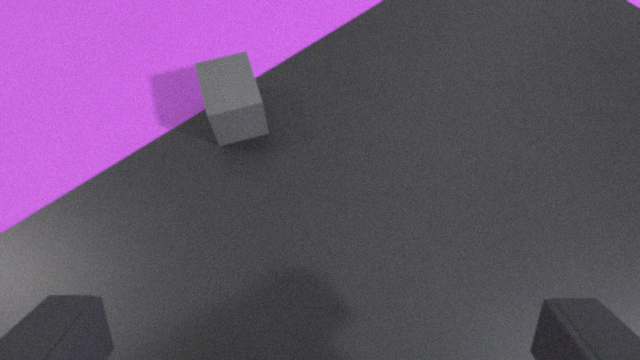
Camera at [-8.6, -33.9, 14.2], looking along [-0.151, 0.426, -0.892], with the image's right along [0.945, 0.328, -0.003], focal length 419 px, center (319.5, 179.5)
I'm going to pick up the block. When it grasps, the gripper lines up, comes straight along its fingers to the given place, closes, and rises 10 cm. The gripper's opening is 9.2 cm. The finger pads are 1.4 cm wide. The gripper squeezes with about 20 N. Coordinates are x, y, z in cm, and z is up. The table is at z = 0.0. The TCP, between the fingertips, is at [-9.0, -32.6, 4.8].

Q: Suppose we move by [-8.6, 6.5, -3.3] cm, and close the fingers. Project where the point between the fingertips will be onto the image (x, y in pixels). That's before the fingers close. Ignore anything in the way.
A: [164, 91]

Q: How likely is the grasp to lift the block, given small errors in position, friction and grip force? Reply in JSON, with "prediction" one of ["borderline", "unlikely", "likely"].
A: {"prediction": "likely"}

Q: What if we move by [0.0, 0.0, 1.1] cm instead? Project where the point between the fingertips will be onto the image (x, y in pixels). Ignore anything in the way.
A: [321, 315]

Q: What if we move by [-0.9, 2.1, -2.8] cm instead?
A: [316, 258]
